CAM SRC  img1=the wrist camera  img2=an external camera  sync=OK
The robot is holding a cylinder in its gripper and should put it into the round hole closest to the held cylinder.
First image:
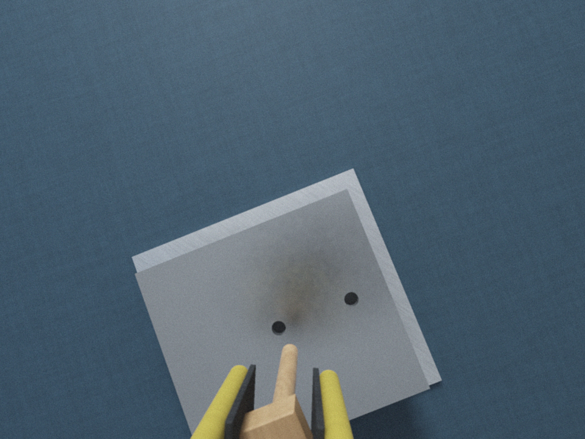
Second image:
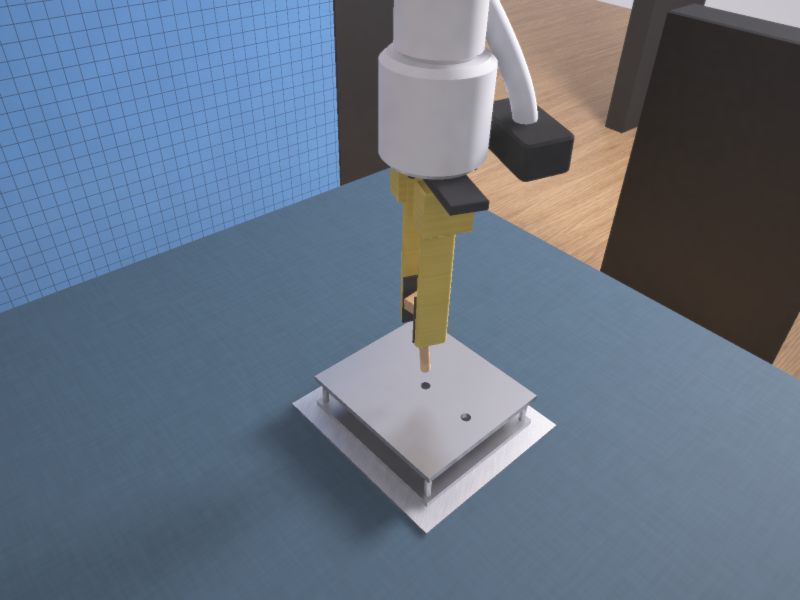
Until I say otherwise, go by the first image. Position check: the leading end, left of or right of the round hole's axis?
right
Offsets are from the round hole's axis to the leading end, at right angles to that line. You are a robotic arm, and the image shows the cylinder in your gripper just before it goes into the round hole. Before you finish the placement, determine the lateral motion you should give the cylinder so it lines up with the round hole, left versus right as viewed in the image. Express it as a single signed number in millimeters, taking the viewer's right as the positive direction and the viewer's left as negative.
-7 mm
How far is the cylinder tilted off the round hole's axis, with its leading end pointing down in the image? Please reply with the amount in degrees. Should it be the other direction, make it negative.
-5
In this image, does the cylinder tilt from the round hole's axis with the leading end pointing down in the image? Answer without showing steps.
no
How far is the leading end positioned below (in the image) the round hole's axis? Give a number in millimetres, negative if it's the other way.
4
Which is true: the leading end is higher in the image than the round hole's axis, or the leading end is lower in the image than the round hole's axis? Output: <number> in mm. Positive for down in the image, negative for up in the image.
4
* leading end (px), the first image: (290,352)
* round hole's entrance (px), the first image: (278,328)
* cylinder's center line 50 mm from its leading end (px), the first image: (281,414)
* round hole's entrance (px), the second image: (425,385)
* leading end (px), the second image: (425,368)
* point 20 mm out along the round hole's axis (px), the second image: (426,366)
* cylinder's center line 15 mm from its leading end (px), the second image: (424,354)
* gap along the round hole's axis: 26 mm
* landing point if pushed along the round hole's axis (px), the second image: (423,393)
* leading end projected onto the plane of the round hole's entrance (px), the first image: (292,336)
